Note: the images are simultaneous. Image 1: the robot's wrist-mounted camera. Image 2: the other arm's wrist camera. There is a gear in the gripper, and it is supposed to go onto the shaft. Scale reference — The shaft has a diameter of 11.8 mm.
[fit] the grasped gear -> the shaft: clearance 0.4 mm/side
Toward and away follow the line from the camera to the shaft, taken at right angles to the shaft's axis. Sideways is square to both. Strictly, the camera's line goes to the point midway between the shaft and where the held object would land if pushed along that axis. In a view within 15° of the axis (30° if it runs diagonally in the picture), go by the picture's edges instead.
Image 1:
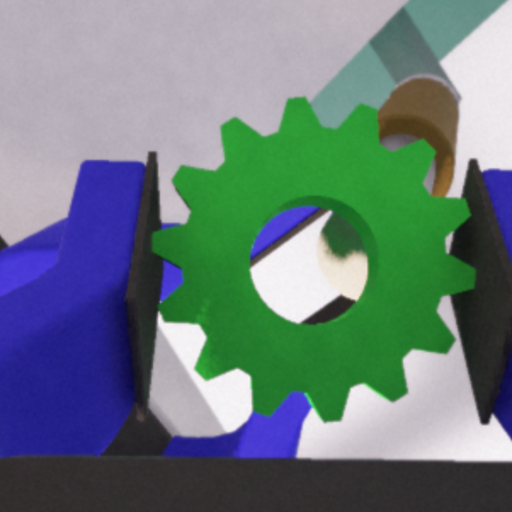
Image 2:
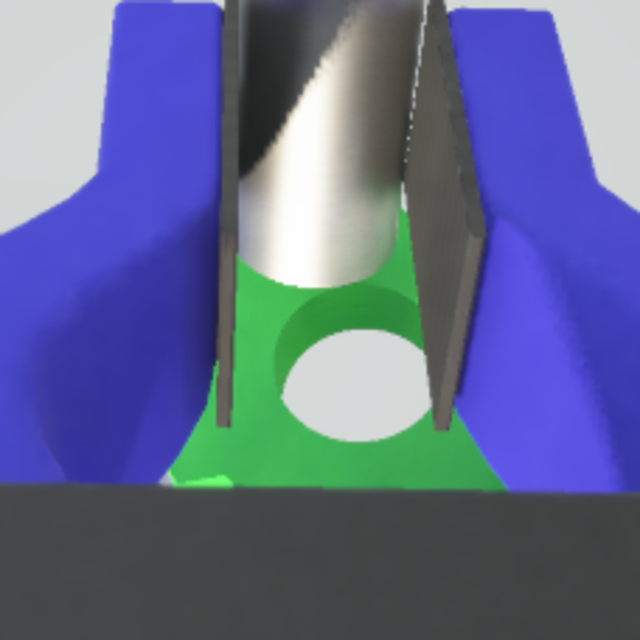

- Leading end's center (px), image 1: [308, 265]
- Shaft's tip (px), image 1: [367, 252]
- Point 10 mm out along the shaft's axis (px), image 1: [357, 277]
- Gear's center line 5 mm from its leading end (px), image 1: [312, 262]
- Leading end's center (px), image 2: [359, 361]
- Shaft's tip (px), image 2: [312, 234]
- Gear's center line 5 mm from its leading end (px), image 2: [361, 388]
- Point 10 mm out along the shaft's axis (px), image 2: [305, 339]
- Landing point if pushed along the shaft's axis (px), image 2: [369, 270]
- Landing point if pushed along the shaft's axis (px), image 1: [320, 245]

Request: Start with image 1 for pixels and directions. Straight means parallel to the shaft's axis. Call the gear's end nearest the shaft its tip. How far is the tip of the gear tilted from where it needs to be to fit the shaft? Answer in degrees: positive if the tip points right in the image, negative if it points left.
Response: -4°

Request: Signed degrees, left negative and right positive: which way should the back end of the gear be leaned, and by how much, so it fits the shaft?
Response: -4°

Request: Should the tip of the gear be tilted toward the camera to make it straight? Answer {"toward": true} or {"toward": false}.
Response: {"toward": true}

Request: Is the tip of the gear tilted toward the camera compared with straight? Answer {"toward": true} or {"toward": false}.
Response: {"toward": false}
